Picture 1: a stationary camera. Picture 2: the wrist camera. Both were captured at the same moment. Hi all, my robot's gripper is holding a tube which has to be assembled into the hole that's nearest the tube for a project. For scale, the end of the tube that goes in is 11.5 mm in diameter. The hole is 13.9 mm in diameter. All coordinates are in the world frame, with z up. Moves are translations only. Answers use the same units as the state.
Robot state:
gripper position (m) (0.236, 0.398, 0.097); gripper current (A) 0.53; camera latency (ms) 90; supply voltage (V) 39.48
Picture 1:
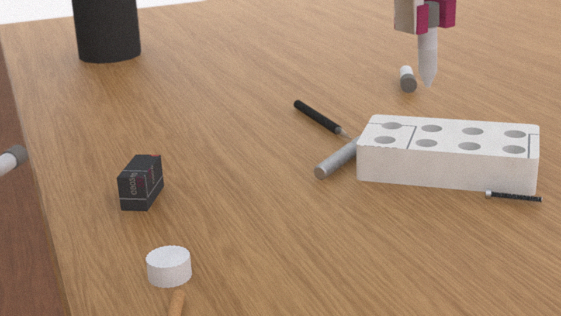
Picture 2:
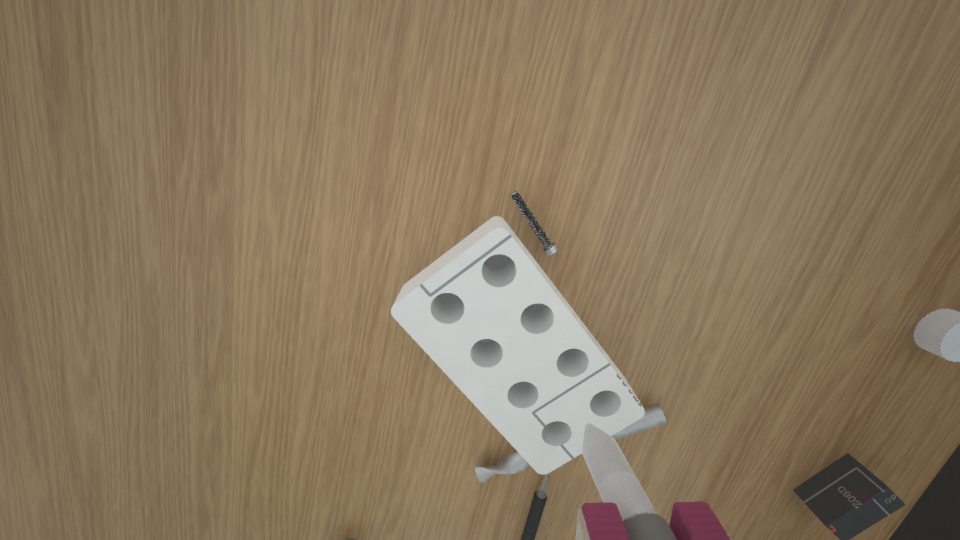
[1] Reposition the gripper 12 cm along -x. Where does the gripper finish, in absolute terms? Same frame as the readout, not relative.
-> (0.116, 0.398, 0.097)

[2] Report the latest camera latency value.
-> 90 ms
